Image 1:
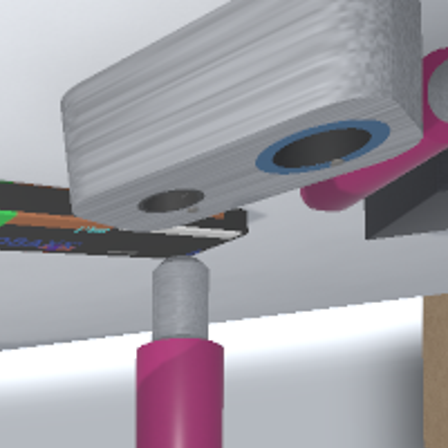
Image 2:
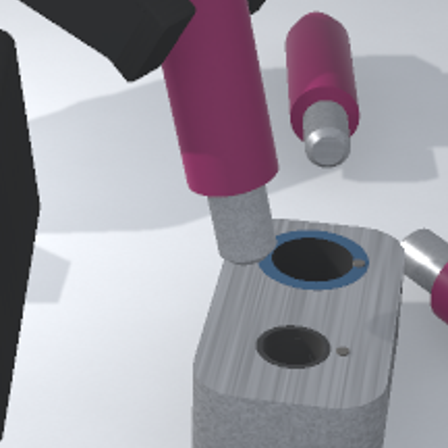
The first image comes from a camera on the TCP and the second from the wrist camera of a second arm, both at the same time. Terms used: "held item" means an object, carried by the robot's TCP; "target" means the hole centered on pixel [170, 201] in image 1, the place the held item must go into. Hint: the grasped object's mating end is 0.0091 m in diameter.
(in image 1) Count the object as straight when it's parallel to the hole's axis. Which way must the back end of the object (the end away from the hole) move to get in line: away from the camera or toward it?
Away from the camera

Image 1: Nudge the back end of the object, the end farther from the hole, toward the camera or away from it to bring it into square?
Away from it

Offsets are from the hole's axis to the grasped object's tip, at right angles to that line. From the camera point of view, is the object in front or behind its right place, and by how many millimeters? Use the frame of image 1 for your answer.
In front, 9.8 mm

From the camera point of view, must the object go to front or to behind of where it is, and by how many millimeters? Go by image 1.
To behind, 9.8 mm

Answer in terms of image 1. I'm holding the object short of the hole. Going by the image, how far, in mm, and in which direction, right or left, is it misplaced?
0.8 mm, right

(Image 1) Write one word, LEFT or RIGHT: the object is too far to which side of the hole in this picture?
RIGHT

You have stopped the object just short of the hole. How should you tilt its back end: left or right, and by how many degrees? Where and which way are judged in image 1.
Right, 5°

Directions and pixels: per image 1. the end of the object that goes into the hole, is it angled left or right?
right

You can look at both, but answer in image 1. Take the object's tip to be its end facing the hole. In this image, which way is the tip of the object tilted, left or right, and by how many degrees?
Right, 5 degrees
